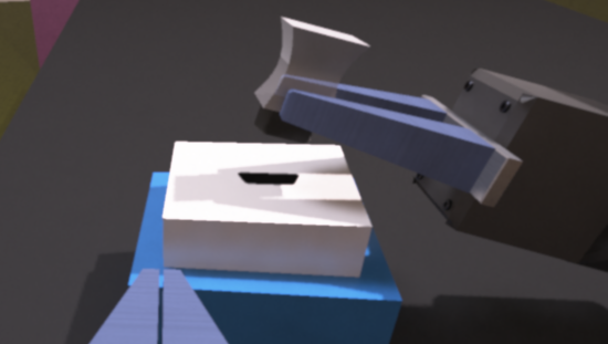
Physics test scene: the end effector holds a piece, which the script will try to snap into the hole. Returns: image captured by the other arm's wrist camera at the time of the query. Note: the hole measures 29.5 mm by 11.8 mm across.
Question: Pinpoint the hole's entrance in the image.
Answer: (268, 178)

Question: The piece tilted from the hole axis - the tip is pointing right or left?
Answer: Left

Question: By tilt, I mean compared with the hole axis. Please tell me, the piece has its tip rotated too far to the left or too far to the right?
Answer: Too far to the left.

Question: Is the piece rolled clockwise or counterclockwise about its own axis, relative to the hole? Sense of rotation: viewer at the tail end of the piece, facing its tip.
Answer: Counterclockwise

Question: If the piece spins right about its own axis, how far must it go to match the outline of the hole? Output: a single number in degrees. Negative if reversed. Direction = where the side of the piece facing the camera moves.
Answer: -5

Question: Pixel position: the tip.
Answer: (283, 135)

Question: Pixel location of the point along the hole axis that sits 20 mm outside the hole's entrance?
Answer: (273, 140)

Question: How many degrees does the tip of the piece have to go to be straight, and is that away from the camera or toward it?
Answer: 9°, away from the camera

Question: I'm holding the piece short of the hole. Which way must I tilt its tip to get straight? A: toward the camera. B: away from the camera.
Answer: B

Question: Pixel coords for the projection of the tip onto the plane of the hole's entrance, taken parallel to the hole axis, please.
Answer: (277, 180)

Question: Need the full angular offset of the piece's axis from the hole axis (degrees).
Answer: 16 deg
